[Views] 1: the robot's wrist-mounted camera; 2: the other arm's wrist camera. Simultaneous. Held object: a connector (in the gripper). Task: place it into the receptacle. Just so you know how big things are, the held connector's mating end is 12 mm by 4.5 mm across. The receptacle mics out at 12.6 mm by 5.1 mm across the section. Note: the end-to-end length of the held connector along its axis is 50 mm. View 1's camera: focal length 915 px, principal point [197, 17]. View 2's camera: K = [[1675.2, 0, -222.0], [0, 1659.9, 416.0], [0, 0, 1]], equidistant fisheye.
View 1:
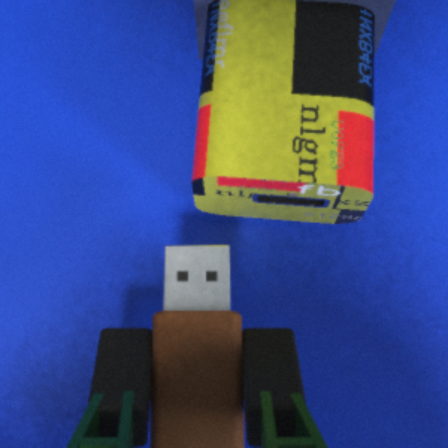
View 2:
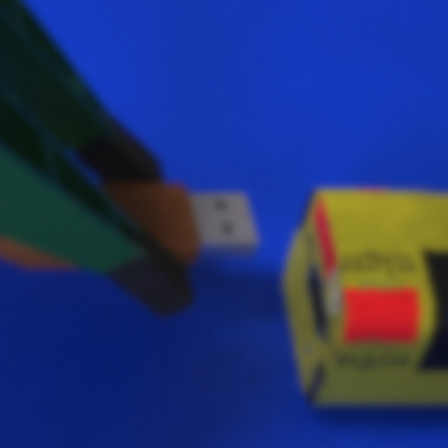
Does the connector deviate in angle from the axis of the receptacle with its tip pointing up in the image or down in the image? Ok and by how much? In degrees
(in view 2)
1 deg up
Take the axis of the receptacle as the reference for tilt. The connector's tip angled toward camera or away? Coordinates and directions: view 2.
away
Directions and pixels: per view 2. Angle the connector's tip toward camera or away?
toward
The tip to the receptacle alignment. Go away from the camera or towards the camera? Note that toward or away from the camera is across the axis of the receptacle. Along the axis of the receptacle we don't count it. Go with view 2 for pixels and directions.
towards
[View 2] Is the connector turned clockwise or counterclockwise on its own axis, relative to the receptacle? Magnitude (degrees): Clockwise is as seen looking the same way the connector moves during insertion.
2 deg clockwise
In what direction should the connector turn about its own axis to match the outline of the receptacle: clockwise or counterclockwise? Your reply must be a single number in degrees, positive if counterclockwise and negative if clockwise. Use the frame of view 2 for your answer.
2
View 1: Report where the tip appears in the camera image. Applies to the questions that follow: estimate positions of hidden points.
[197, 248]
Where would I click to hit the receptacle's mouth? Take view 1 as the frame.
[290, 200]
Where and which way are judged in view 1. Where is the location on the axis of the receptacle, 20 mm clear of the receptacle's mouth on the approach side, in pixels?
[285, 309]
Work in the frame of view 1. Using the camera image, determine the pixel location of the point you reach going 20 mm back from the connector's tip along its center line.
[197, 361]
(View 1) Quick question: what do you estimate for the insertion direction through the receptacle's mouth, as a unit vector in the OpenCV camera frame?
[0.09, -0.91, 0.41]
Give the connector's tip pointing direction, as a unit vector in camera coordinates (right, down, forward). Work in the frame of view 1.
[0.00, -0.87, 0.49]
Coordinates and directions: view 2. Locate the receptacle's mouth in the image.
[317, 300]
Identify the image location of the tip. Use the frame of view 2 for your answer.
[249, 224]
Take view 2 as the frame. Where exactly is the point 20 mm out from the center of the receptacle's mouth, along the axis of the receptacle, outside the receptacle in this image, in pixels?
[211, 299]
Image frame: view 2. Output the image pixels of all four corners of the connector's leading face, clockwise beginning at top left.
[245, 191], [260, 242], [253, 257], [239, 206]
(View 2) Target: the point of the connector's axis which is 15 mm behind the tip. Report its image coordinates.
[174, 224]
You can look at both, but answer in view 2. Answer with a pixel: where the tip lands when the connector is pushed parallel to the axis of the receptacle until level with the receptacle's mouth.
[303, 225]
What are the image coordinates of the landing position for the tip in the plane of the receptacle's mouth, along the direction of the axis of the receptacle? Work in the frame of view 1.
[201, 192]
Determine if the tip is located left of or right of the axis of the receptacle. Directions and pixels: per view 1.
left
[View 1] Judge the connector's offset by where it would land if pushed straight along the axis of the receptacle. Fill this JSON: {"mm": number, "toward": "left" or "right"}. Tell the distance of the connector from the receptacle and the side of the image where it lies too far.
{"mm": 17.0, "toward": "left"}
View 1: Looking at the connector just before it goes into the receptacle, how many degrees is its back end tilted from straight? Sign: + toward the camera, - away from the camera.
+4°
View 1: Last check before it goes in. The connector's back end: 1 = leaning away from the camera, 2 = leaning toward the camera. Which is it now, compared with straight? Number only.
2
